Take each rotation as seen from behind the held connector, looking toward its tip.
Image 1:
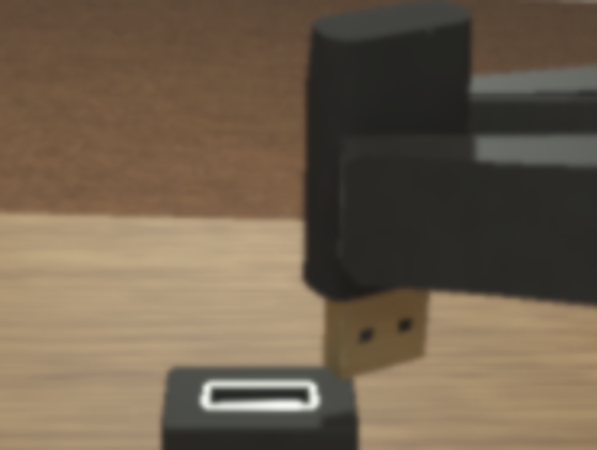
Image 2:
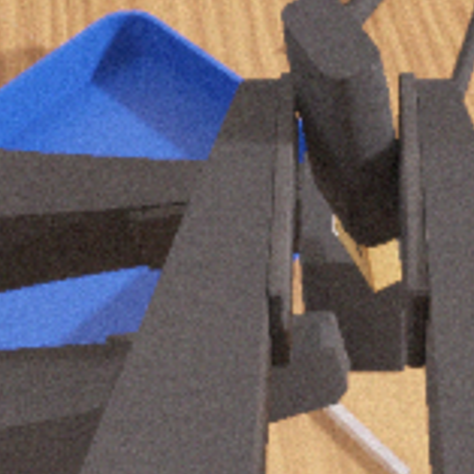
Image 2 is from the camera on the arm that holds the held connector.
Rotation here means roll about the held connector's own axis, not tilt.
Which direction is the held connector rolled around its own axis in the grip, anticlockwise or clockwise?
anticlockwise

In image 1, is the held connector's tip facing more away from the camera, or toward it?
away
